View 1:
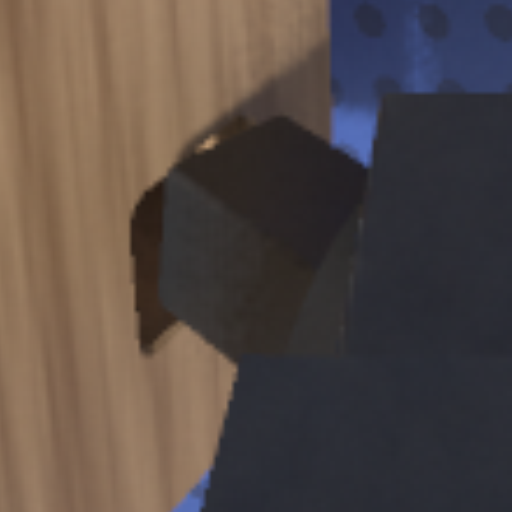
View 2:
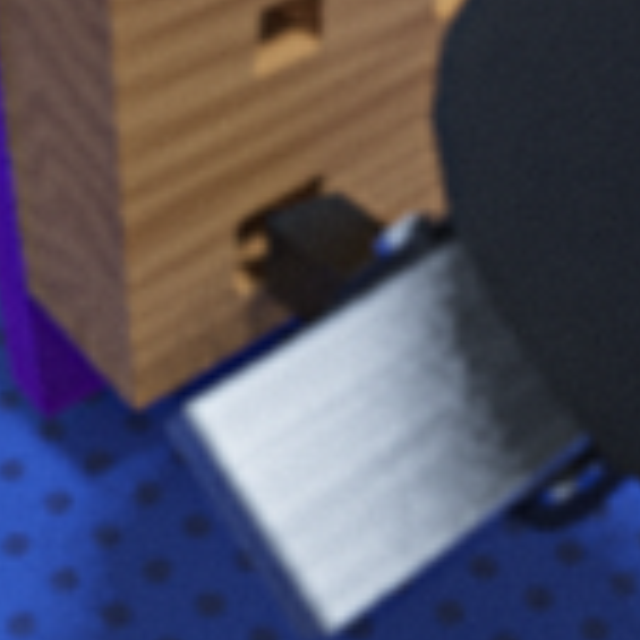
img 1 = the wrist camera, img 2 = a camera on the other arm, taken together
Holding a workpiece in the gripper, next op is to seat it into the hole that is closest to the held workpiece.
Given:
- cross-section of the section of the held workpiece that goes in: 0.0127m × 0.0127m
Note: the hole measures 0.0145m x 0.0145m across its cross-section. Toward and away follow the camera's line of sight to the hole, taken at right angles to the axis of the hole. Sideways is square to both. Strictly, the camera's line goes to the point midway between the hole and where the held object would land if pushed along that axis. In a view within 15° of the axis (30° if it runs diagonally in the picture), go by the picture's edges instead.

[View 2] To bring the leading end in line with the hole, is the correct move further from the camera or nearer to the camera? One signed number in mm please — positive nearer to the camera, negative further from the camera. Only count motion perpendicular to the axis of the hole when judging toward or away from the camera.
2
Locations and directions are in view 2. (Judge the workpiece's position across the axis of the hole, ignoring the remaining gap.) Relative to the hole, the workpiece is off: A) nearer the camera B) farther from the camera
B
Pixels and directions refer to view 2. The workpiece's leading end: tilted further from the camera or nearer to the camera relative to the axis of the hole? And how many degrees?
10° further
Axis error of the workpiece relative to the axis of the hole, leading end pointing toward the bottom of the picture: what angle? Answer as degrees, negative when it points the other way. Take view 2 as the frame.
4
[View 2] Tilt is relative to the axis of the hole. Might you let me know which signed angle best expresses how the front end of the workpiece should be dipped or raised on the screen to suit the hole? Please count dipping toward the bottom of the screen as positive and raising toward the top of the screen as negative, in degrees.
-4°
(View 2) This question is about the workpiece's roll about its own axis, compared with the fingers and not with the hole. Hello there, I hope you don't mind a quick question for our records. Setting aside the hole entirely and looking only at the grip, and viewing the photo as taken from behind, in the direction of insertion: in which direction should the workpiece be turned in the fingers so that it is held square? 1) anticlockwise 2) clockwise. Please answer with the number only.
1
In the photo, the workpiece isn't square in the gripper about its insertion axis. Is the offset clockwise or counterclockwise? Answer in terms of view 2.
Clockwise
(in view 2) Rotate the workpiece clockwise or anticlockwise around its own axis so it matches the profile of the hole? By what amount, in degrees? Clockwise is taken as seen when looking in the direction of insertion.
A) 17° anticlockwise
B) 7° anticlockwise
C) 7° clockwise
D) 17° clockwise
B
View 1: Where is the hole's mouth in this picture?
(199, 229)
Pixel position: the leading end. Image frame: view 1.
(221, 203)
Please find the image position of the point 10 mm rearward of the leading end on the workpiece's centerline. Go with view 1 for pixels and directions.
(300, 260)
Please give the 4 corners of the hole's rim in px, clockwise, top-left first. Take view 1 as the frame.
(132, 207), (250, 110), (258, 248), (144, 359)
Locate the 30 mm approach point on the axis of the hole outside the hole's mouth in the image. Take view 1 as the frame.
(507, 364)
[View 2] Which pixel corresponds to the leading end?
(300, 240)
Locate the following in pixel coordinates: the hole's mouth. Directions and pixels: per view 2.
(279, 236)
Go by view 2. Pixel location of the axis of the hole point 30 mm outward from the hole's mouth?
(432, 375)
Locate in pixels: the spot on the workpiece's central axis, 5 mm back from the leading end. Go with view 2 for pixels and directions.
(323, 257)
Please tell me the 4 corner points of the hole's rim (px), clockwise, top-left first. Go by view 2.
(238, 221), (324, 174), (318, 249), (236, 296)
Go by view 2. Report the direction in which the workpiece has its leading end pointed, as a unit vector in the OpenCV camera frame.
[-0.60, -0.44, 0.67]
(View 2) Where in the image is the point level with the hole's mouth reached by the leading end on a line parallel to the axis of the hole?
(293, 234)
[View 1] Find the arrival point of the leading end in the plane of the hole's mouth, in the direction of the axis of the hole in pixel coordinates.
(207, 198)
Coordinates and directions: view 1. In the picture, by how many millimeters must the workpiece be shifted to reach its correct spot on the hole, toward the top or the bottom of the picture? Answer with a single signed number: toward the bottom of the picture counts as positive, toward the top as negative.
+2 mm
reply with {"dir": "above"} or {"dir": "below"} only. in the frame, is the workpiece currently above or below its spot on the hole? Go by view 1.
{"dir": "above"}
